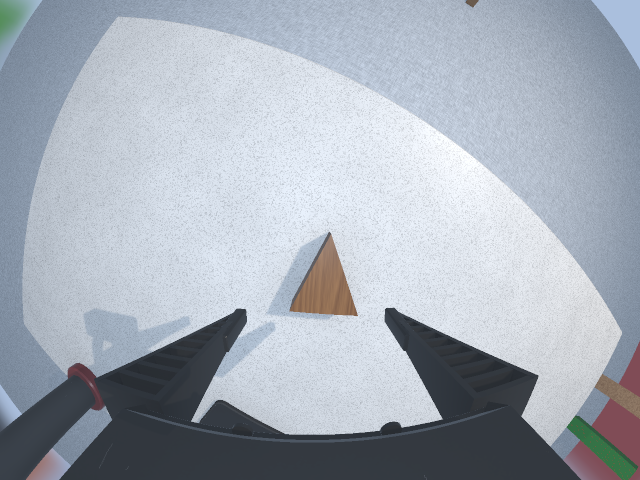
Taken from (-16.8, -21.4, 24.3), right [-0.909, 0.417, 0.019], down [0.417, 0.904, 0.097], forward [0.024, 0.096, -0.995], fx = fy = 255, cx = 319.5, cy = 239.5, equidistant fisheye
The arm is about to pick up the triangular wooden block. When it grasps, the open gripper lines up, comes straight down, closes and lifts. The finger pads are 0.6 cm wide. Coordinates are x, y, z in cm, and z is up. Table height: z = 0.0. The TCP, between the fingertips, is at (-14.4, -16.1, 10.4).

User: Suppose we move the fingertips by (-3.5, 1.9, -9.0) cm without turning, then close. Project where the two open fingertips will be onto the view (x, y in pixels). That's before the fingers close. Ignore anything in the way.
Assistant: (314, 281) and (399, 279)

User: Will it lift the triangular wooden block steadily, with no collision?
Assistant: No

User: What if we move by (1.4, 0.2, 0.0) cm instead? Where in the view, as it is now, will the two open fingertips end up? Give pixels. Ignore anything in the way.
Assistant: (230, 326) and (365, 327)

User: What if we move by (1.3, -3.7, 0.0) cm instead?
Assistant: (200, 268) and (339, 269)

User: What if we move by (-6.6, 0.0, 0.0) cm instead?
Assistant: (349, 271) and (473, 266)

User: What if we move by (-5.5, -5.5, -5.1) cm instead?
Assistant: (297, 196) and (404, 197)
